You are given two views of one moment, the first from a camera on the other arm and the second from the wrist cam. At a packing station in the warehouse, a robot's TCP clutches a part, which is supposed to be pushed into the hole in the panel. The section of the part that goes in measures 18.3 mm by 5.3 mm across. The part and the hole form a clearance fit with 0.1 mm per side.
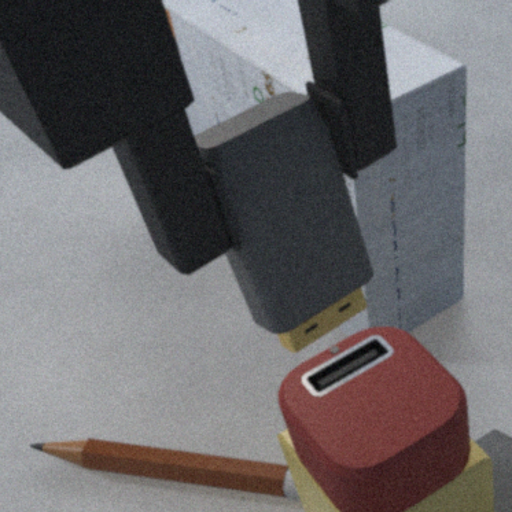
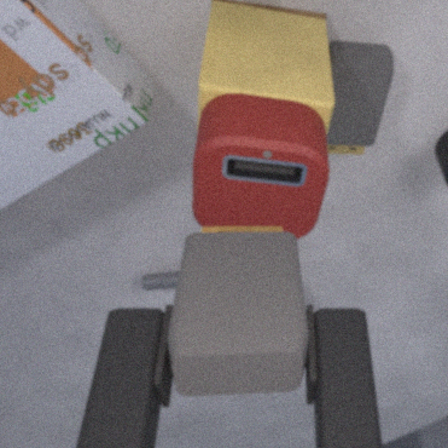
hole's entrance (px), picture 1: (347, 365)
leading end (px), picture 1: (325, 326)
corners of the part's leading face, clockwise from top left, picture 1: (280, 346), (354, 299), (369, 307), (294, 355)
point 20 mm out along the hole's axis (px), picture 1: (332, 299)
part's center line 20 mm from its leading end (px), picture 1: (292, 236)
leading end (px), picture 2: (242, 235)
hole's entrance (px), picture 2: (264, 171)
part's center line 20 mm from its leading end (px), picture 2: (241, 290)
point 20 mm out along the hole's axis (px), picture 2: (263, 231)
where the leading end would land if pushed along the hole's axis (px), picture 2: (245, 181)
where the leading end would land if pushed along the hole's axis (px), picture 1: (340, 386)
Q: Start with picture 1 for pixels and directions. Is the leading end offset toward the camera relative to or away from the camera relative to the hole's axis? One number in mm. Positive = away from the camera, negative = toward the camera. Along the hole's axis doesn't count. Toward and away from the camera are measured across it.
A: -5.3
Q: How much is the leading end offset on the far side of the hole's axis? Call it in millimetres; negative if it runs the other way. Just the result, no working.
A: -5.3
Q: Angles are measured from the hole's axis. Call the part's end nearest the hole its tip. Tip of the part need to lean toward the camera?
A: No
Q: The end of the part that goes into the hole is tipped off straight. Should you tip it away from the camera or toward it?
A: away
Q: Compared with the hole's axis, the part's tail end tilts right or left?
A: left
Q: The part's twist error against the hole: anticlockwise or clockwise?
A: The twist error is anticlockwise.
